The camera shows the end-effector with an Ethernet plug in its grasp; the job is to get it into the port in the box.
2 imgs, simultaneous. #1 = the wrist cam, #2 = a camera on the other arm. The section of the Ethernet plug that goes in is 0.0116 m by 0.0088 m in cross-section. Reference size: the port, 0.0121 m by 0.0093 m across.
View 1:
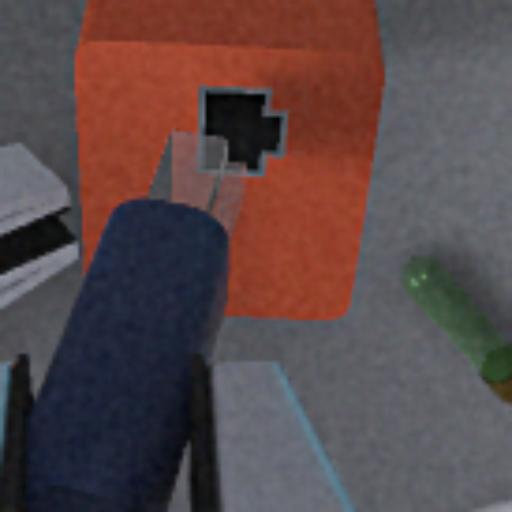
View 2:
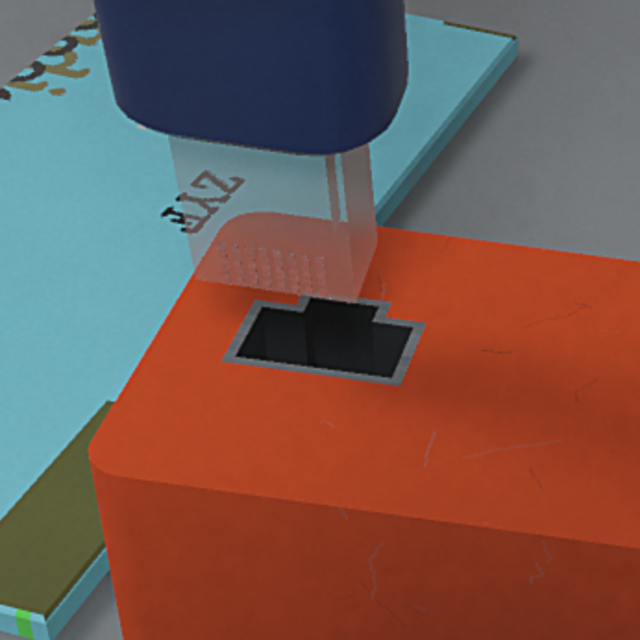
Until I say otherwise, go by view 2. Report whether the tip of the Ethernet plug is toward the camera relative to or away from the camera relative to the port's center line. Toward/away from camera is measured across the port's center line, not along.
toward
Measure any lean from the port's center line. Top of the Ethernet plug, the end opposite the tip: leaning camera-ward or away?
Camera-ward
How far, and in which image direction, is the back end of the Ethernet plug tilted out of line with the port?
2° to the left
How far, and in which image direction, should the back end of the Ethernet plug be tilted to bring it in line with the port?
2° to the right
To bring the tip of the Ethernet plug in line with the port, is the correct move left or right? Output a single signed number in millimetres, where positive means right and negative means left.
2.3
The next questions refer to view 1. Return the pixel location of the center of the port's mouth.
(233, 132)
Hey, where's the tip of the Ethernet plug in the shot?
(199, 171)
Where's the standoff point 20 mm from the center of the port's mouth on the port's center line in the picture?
(228, 245)
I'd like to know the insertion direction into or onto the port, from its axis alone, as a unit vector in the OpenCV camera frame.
[0.10, -0.64, 0.76]
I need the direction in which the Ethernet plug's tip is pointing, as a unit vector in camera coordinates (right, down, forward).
[0.26, -0.64, 0.73]
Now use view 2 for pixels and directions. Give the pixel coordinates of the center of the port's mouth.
(325, 342)
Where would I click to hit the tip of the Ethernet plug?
(288, 263)
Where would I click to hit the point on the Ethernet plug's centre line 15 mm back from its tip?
(264, 88)
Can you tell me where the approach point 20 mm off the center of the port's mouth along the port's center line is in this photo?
(308, 101)
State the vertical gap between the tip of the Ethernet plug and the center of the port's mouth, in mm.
9.1
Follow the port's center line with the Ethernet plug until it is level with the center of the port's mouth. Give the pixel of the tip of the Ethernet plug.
(297, 367)
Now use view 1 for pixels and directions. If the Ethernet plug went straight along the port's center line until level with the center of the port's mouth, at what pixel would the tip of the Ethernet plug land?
(202, 123)
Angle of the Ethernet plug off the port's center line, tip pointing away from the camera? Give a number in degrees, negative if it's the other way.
-1
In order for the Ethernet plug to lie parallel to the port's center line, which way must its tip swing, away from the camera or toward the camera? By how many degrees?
1° away
